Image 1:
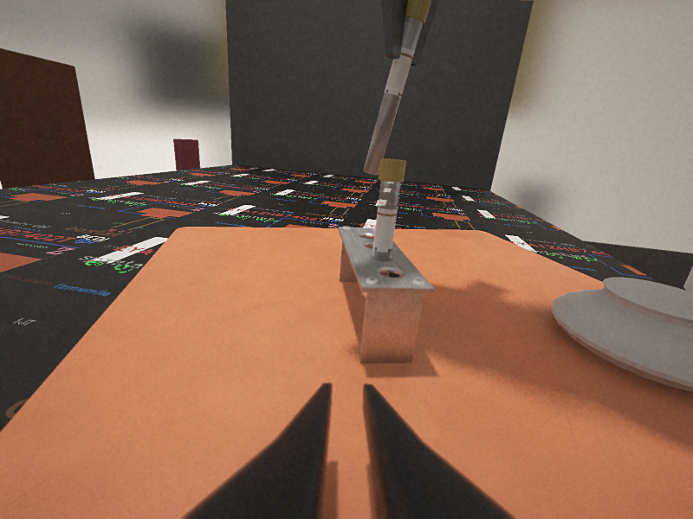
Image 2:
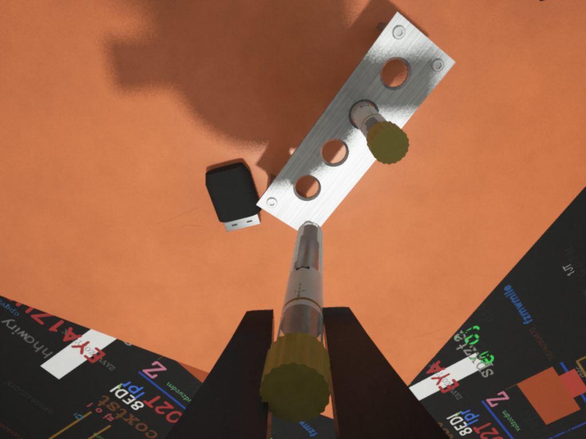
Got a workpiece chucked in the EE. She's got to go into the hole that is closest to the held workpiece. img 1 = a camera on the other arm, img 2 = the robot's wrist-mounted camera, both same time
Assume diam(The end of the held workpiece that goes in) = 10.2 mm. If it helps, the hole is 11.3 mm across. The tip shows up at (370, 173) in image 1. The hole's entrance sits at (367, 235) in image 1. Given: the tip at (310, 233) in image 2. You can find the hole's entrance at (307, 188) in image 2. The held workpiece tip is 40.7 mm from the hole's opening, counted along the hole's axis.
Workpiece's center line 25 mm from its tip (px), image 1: (382, 132)
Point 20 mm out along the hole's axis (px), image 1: (370, 206)
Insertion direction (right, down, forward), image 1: [-0.08, 0.94, 0.34]
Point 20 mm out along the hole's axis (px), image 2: (309, 204)
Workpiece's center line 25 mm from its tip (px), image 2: (307, 256)
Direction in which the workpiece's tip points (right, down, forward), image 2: [0.07, -0.27, 0.96]
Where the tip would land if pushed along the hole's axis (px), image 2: (305, 194)
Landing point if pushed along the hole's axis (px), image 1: (364, 234)

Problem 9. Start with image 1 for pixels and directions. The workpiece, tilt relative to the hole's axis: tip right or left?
Left

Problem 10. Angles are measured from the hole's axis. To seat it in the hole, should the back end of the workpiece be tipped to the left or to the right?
left

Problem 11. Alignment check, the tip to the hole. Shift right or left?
Right

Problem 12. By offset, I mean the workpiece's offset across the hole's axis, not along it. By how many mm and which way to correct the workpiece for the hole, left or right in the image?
2.0 mm right

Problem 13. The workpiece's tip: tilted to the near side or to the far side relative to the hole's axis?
Far side

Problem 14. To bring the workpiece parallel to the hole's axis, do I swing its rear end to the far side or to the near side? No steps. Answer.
Far side

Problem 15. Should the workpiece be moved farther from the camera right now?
No

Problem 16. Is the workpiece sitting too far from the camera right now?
Yes

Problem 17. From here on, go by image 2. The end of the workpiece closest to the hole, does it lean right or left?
It leans right.

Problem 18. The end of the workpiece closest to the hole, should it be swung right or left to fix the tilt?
It should be swung left.
